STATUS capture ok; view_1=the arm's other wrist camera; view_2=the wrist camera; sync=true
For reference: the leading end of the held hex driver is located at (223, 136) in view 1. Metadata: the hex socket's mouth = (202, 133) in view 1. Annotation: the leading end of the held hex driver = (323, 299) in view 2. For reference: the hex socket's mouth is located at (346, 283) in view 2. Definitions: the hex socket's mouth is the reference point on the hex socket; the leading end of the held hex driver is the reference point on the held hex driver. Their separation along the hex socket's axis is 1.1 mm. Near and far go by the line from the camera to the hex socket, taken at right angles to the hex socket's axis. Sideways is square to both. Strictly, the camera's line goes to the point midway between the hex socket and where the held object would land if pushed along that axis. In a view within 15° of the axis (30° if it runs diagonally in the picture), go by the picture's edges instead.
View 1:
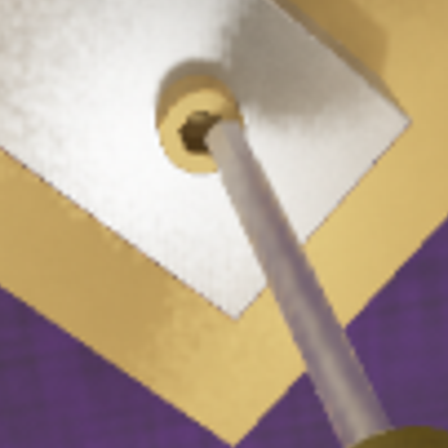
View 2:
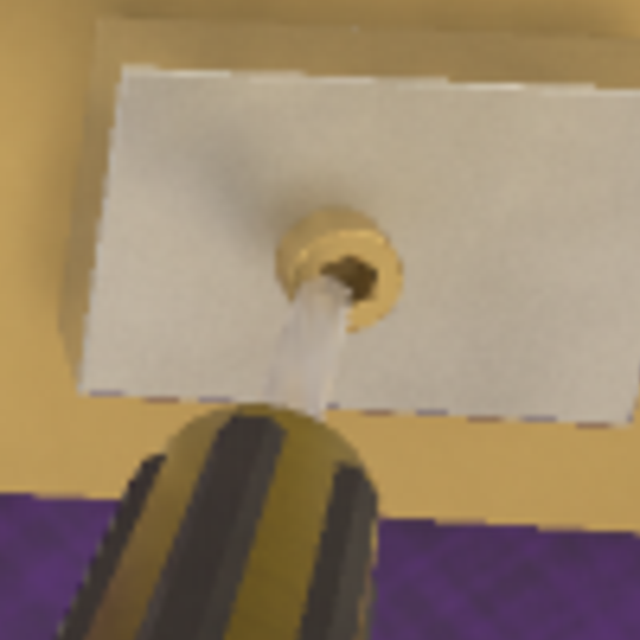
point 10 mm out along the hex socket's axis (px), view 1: (209, 154)
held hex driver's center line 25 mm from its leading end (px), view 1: (268, 230)
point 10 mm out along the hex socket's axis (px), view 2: (365, 314)
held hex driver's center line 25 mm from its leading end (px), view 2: (306, 353)
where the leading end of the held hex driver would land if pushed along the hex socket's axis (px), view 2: (321, 296)
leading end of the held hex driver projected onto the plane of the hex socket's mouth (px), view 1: (223, 134)

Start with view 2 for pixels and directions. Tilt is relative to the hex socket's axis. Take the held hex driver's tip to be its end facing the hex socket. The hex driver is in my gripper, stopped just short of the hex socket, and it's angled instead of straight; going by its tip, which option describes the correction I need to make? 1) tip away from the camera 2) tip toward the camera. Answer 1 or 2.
2

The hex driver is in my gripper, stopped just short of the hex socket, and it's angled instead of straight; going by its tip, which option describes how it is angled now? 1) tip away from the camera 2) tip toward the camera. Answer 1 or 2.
1

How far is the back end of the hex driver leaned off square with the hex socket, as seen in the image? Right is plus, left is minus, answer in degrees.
-10.3°

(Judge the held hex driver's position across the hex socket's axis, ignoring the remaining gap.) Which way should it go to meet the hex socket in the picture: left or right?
Right

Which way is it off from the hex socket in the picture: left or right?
Left
